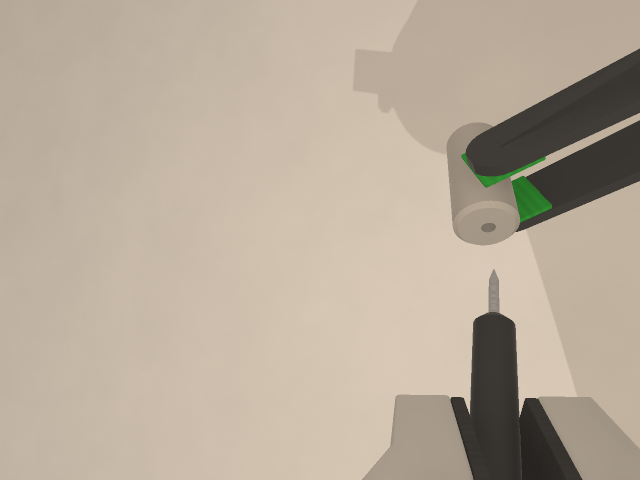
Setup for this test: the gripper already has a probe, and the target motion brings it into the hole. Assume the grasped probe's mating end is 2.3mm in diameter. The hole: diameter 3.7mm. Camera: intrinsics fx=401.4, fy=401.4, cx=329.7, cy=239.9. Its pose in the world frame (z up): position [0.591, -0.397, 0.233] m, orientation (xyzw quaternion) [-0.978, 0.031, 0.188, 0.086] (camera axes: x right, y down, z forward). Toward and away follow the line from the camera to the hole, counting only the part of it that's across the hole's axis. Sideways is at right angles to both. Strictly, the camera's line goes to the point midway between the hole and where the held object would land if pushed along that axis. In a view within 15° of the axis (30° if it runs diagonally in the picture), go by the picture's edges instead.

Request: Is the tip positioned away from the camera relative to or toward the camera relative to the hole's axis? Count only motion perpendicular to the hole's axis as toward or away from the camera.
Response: away
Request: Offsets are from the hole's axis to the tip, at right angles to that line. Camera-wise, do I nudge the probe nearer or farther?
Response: nearer
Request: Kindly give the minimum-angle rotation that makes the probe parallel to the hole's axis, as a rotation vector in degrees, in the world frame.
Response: [2, 3, 5]
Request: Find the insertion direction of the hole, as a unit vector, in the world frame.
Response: [-0.03, 0.84, -0.54]
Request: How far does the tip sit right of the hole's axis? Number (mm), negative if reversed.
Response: 0
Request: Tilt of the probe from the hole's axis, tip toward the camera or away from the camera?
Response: away
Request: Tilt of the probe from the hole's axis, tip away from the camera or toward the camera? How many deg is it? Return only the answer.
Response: away, 3°
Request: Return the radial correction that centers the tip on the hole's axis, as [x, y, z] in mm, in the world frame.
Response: [0.2, 0.7, 1.1]
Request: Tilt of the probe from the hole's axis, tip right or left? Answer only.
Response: right
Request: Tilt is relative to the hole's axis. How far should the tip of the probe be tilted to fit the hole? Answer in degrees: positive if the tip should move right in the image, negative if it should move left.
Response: -6°
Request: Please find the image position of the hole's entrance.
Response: (488, 227)
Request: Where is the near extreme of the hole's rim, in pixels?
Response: (487, 222)
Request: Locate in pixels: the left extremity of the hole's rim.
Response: (481, 228)
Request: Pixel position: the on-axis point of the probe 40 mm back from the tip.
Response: (494, 433)
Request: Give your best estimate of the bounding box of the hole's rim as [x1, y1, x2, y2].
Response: [481, 222, 495, 232]
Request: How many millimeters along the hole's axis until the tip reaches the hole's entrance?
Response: 13 mm
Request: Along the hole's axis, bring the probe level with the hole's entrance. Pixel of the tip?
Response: (487, 231)
